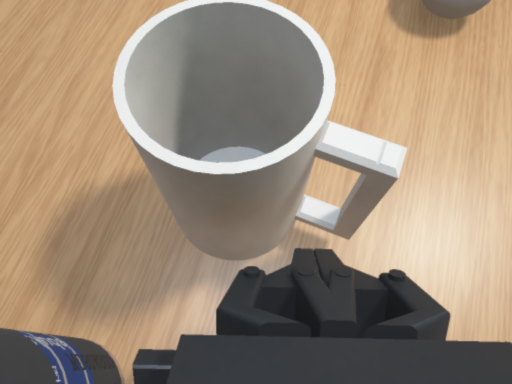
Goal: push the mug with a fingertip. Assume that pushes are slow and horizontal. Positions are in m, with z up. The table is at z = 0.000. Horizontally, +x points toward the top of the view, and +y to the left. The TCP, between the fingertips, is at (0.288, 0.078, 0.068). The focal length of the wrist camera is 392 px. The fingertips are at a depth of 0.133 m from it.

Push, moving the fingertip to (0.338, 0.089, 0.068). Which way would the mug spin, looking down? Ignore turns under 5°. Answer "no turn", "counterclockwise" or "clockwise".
counterclockwise

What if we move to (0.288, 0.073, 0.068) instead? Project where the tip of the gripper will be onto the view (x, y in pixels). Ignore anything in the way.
(326, 280)

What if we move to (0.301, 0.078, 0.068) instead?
(309, 244)

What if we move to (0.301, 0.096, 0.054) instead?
(257, 254)

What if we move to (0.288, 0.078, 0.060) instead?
(307, 284)
